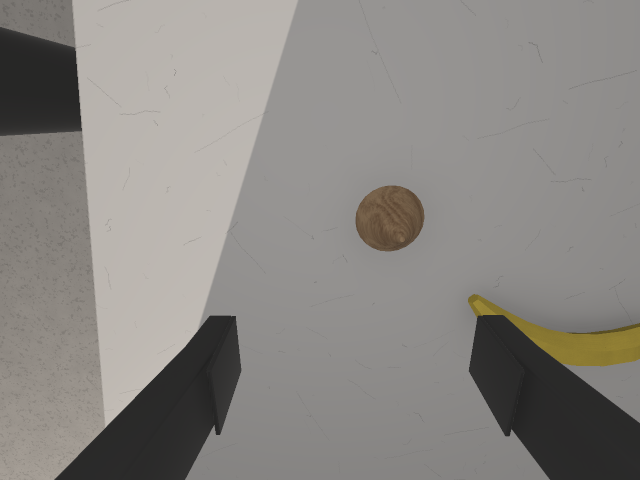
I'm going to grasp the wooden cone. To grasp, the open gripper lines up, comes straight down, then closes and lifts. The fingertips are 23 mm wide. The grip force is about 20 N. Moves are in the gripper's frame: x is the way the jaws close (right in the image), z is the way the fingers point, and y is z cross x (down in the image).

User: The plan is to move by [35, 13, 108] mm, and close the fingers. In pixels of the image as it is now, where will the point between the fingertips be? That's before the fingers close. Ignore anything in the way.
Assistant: [394, 259]

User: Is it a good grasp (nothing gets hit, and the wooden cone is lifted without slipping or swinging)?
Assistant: No
